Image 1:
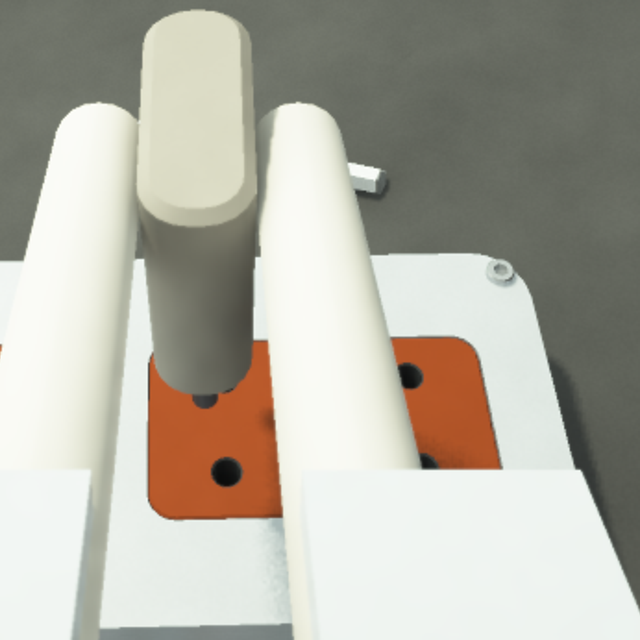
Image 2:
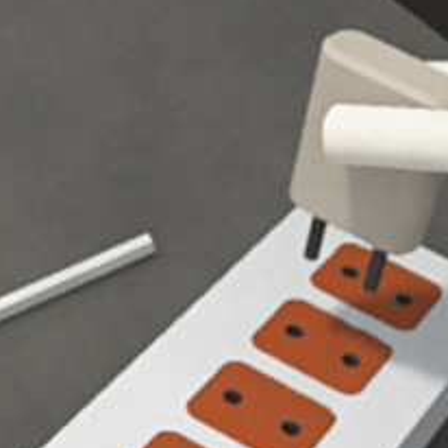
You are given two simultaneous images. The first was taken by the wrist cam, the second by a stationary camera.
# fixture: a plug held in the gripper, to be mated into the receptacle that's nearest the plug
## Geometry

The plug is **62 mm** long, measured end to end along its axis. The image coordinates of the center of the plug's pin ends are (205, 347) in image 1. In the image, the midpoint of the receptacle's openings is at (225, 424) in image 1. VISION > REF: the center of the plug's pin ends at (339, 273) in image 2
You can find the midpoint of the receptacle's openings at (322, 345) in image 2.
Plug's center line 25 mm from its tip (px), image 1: (202, 264)
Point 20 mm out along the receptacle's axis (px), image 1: (226, 371)
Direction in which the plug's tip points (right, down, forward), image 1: [0.02, 0.67, 0.74]
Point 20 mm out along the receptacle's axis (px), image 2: (338, 291)
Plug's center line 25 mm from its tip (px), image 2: (360, 196)
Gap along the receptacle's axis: 29 mm
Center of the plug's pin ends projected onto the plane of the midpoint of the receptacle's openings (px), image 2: (317, 352)
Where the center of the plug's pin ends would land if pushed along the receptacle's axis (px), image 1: (204, 426)

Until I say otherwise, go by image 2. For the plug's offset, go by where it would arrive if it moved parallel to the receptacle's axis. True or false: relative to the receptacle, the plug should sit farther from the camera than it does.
True

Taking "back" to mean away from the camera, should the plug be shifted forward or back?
back

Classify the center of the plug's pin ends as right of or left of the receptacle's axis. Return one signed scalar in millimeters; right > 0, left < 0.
-1

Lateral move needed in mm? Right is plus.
1 mm

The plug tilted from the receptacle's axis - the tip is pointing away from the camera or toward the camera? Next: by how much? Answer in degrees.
1° away
